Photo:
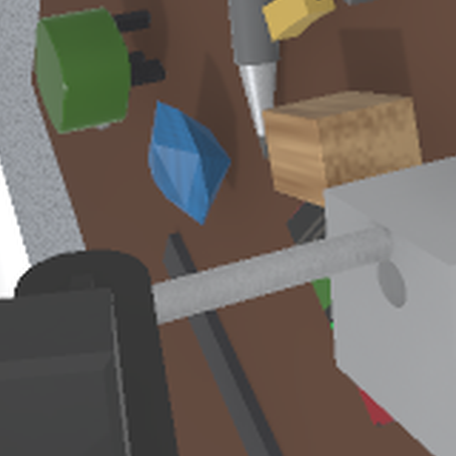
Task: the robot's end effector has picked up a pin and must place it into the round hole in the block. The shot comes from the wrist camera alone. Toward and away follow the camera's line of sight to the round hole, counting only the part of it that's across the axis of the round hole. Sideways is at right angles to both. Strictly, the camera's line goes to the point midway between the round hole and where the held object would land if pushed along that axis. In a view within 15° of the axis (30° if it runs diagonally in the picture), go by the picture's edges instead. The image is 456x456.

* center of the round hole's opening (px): [391, 283]
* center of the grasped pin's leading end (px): [380, 242]
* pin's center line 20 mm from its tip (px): [271, 272]
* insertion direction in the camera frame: [0.95, -0.17, 0.27]
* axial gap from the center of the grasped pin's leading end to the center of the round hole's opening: 0.4 mm
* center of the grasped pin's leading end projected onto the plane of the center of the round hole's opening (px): [382, 241]
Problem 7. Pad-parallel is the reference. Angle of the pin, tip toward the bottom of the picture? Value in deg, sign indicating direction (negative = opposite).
0.0
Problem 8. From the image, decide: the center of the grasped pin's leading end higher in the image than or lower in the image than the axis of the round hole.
higher
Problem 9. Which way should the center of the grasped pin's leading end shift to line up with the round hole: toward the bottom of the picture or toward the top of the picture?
down
